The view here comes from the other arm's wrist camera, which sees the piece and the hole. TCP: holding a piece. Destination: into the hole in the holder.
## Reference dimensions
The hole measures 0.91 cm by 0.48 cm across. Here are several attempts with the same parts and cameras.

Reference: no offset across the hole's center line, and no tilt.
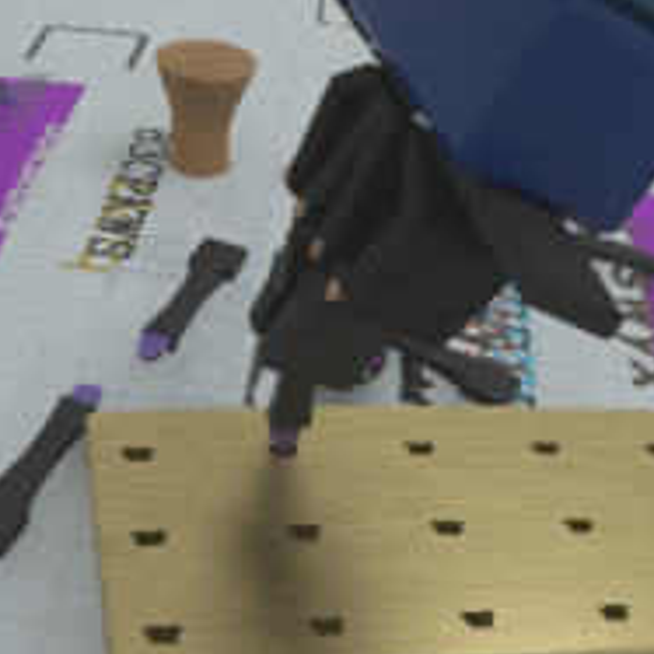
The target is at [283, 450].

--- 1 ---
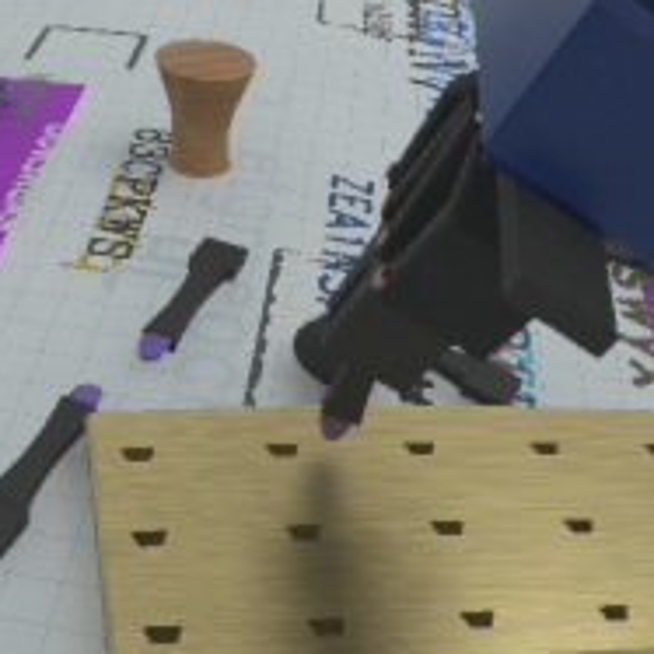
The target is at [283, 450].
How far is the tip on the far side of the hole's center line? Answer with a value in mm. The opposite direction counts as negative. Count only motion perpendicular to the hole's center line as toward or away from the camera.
3.6
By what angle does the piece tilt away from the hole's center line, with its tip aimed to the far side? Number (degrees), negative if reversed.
0.2
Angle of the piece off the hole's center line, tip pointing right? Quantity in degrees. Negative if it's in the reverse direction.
-8.8
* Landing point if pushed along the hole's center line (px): [326, 450]
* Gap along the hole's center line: 4.6 mm

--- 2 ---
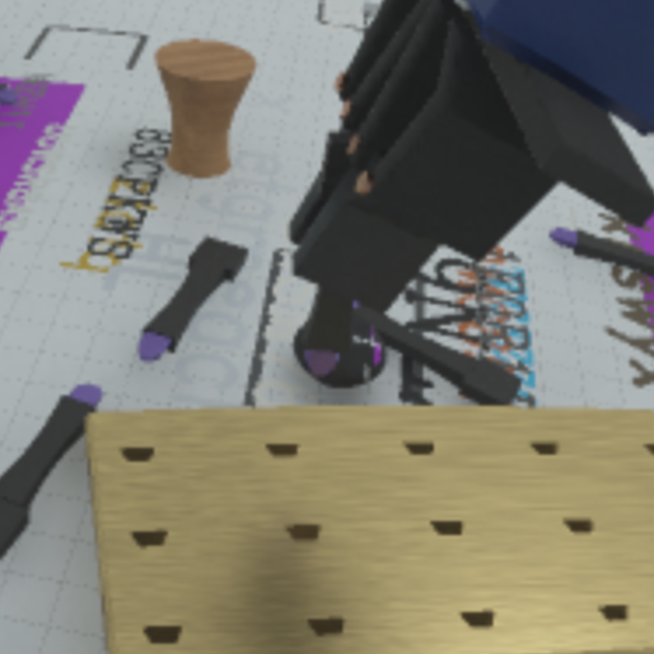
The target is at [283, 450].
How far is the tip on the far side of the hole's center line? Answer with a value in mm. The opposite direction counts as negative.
1.8
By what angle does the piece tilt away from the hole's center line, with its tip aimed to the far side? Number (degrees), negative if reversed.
0.9
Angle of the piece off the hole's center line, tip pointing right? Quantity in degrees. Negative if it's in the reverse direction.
-0.3
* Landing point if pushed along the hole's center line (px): [303, 449]
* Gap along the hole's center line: 26.6 mm

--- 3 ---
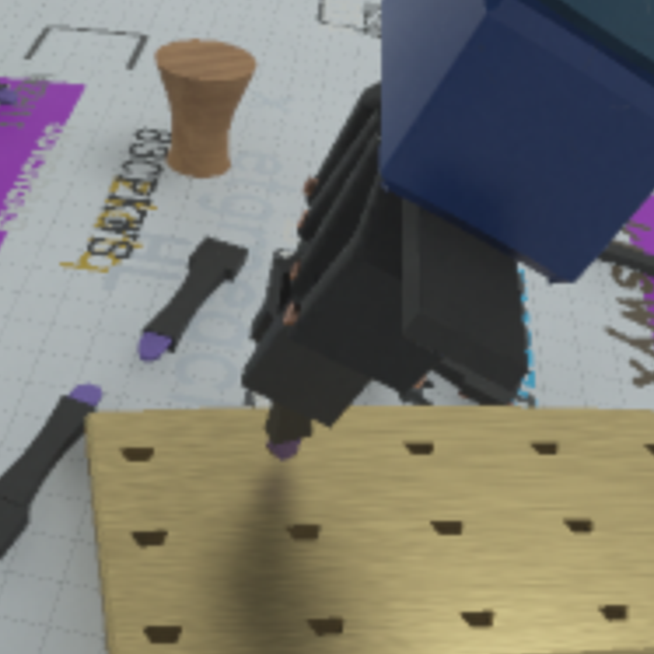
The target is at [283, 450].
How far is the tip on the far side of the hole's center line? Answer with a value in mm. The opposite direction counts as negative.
-4.8
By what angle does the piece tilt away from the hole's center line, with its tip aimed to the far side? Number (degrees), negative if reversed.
5.8
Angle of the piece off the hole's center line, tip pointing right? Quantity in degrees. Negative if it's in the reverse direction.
2.0
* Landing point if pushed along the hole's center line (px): [283, 463]
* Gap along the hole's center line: 2.4 mm
